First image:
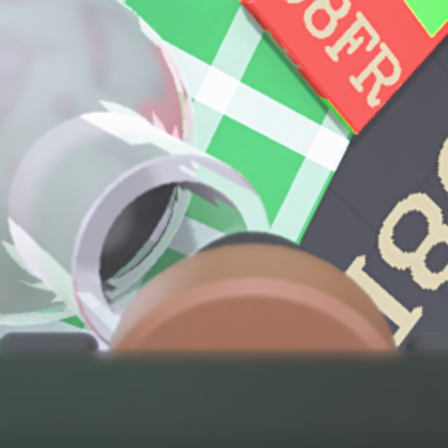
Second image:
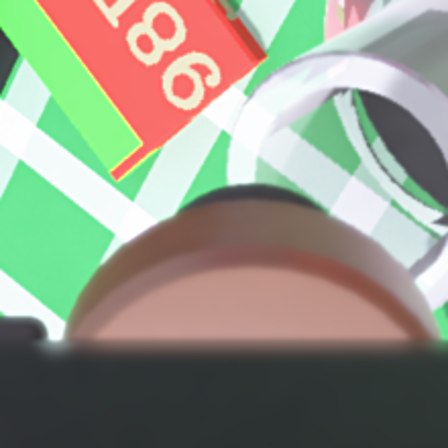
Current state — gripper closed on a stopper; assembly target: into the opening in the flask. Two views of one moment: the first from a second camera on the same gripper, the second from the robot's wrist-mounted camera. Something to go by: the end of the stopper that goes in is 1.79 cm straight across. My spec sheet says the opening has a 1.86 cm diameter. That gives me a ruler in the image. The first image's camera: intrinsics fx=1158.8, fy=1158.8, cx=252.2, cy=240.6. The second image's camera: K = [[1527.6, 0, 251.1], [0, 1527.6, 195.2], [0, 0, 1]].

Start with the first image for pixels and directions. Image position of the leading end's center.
(252, 306)
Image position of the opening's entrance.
(177, 260)
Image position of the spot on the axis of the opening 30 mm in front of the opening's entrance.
(305, 354)
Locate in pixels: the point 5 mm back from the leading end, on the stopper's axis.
(252, 326)
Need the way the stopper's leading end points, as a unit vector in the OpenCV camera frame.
[0.00, -0.32, 0.95]
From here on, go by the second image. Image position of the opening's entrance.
(351, 192)
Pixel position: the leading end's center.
(251, 282)
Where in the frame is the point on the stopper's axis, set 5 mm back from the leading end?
(251, 308)
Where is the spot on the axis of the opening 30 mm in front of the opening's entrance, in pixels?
(181, 324)
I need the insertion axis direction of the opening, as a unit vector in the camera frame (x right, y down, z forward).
[0.45, -0.30, 0.84]
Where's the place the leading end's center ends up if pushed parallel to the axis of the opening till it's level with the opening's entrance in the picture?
(352, 203)
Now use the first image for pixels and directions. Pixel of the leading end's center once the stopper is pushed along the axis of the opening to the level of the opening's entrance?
(176, 252)
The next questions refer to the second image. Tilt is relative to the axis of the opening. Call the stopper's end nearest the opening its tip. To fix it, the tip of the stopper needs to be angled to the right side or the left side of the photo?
It needs to be angled to the right side.
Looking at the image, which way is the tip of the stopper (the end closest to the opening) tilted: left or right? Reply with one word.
left
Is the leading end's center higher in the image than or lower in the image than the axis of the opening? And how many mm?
1.0 mm lower
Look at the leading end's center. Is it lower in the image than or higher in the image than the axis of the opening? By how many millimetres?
1.0 mm lower
